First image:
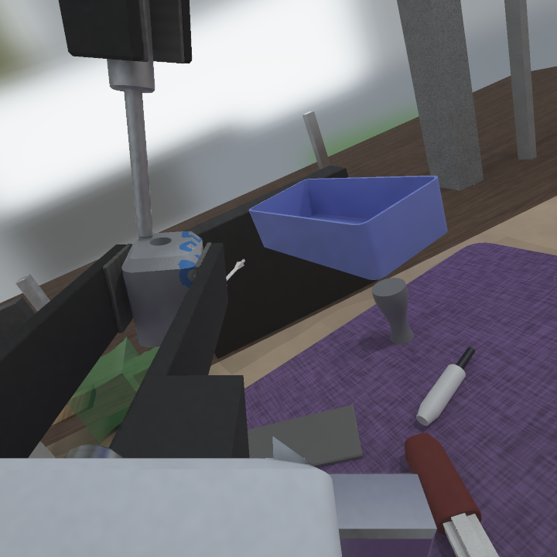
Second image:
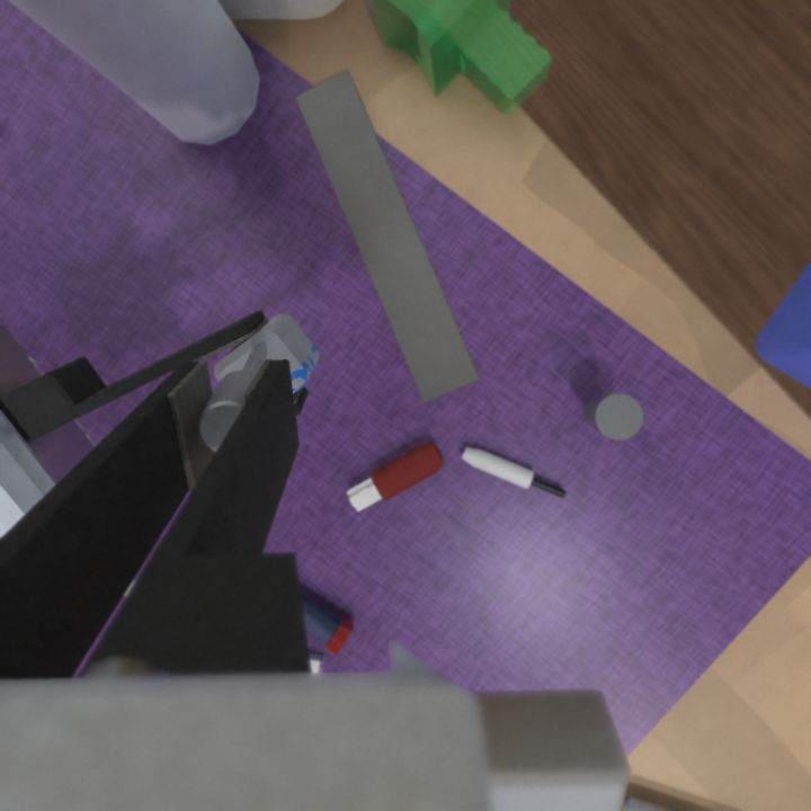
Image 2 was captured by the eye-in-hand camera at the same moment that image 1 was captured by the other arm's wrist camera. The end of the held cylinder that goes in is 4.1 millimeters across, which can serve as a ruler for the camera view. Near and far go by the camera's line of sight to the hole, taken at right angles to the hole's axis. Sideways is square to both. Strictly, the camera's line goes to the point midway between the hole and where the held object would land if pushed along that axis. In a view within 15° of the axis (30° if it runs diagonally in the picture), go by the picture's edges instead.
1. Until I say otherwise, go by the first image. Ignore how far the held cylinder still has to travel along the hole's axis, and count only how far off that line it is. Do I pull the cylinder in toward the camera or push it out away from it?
Pull it in toward the camera, 4.0 mm.
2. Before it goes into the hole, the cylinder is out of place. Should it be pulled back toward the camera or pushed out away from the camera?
Pulled back
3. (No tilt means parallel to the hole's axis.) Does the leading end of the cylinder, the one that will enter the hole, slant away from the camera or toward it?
toward
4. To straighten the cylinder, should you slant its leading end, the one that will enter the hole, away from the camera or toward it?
away
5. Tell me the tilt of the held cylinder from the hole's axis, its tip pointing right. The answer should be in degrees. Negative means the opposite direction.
-5.5
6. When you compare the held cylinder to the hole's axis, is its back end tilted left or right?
Right
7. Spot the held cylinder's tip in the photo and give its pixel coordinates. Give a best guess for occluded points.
[145, 236]
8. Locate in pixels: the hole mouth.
[160, 241]
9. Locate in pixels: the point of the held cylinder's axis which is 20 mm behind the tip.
[138, 160]
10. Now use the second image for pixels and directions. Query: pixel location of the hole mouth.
[261, 370]
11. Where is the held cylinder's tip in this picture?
[259, 351]
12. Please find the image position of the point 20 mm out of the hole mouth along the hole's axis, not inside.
[241, 394]
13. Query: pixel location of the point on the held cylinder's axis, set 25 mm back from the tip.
[249, 378]
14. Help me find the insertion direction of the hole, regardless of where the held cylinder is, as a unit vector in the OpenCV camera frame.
[-0.01, -0.35, 0.94]
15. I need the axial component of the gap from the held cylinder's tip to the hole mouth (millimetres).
0.4
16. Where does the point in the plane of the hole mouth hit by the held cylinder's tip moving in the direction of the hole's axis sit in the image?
[260, 351]
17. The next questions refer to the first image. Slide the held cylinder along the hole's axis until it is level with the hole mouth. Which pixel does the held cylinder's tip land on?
[145, 238]
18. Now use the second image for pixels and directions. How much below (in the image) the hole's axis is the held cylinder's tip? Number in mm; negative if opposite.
-5.4
